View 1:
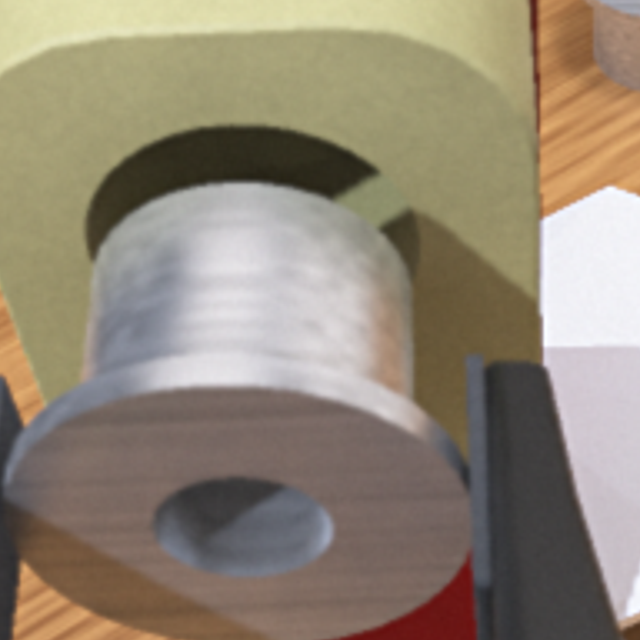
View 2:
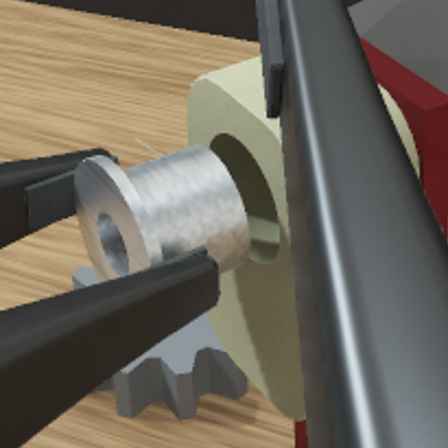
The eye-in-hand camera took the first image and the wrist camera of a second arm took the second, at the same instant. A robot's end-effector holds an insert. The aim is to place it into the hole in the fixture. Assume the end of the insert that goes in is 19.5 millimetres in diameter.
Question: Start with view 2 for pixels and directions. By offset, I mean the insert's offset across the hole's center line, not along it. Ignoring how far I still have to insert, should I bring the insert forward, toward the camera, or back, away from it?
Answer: I should bring it back.
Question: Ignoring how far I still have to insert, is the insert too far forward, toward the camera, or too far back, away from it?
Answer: It's too far forward.
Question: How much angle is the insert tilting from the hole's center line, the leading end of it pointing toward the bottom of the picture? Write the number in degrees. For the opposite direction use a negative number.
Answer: 0
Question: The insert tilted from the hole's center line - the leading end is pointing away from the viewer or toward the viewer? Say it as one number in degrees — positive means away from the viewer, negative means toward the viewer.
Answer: 0
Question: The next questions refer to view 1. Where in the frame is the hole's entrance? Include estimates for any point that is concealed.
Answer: [254, 246]
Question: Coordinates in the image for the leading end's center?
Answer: [253, 295]
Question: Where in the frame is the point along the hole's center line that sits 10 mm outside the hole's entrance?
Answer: [248, 369]
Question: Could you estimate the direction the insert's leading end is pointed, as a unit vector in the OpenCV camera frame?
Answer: [-0.05, -0.83, 0.55]
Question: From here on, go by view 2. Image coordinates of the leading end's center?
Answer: [215, 205]
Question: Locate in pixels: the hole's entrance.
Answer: [242, 198]
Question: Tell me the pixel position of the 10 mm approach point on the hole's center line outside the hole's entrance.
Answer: [185, 220]
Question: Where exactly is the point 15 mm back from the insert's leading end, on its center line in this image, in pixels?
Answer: [127, 239]
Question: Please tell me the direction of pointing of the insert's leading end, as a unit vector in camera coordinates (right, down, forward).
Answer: [0.87, -0.29, 0.40]
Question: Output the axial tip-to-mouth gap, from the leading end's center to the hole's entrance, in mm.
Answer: 4.9 mm
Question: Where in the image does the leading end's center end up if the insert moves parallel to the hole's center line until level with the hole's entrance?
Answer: [243, 195]
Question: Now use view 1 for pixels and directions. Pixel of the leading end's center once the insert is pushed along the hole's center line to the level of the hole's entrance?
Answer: [256, 237]
